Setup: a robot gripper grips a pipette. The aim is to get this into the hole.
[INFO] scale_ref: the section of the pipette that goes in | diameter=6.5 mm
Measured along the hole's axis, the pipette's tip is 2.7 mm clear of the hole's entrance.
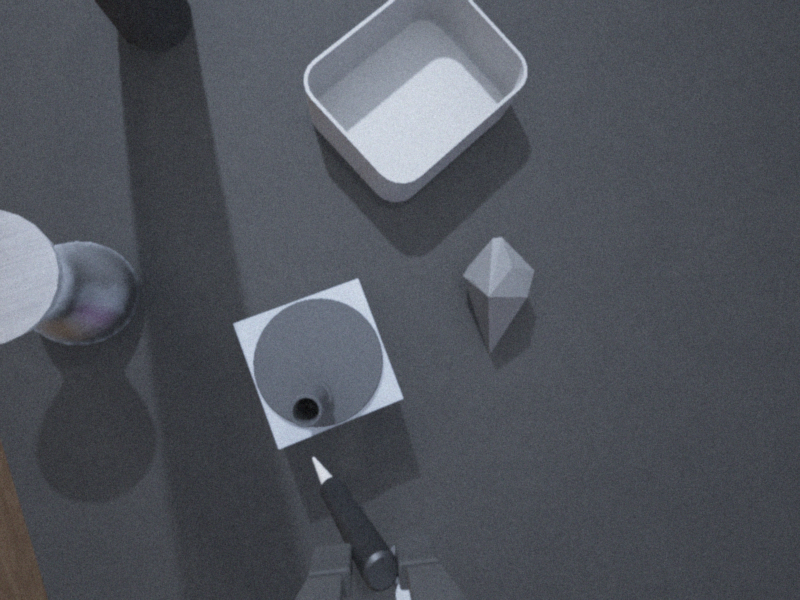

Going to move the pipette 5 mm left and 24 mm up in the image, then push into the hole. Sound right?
No. Tilt the pipette's rear end 14 deg left, pivoting on its leading end. Then make that move, and guide it straight in.
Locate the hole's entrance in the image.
[305, 410]
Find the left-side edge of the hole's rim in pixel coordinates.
[292, 411]
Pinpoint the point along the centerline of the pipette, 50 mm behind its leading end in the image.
[331, 488]
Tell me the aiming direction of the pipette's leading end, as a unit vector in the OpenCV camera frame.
[-0.34, 0.10, 0.93]
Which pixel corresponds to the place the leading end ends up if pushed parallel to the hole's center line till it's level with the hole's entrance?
[314, 457]
